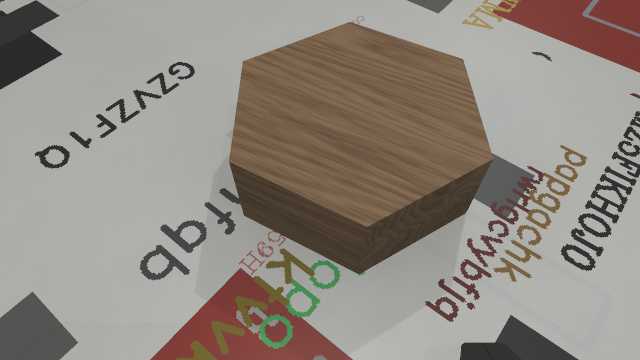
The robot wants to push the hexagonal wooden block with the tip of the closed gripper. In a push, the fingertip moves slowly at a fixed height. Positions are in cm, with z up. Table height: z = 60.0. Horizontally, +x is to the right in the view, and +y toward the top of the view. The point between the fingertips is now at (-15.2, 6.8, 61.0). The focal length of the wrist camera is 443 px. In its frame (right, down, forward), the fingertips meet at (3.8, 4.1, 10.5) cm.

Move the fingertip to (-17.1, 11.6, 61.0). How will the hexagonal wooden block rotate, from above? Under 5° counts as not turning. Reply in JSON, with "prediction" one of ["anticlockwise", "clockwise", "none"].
{"prediction": "none"}

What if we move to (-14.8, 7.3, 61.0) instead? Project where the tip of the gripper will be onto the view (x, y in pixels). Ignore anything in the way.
(494, 330)
